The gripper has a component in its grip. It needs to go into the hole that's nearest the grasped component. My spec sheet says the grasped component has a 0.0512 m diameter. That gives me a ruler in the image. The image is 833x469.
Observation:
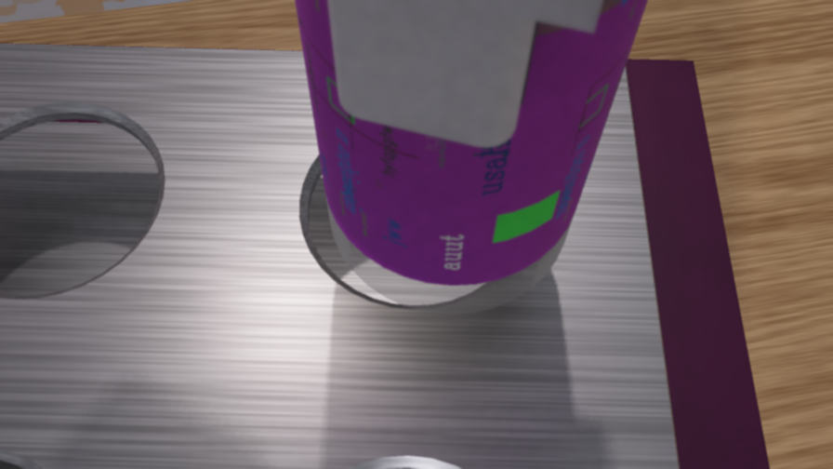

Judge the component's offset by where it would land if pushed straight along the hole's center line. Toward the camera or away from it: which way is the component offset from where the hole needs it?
Toward
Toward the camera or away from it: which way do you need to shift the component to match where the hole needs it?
Away
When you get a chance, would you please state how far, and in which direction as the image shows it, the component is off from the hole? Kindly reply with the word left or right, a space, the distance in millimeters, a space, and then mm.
right 8 mm
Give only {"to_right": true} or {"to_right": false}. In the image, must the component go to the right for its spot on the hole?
{"to_right": false}
